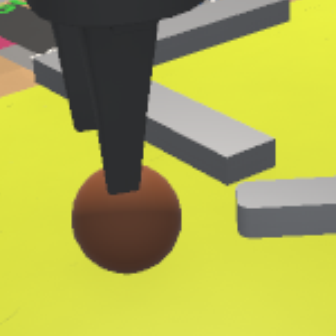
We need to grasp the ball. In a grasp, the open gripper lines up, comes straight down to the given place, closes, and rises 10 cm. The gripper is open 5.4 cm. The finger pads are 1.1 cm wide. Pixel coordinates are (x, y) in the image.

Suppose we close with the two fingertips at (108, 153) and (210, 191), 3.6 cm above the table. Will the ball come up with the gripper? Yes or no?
No
